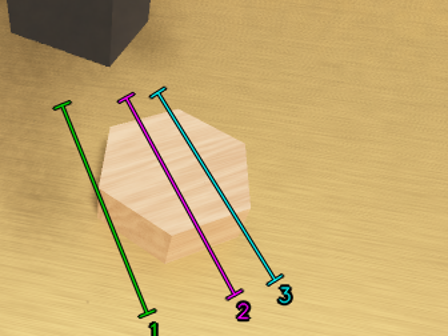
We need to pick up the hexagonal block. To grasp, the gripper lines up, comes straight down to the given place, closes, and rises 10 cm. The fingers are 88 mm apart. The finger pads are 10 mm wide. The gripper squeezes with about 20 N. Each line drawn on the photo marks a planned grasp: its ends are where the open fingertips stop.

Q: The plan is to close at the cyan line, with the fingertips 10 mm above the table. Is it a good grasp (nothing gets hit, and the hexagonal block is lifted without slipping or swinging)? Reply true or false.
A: true
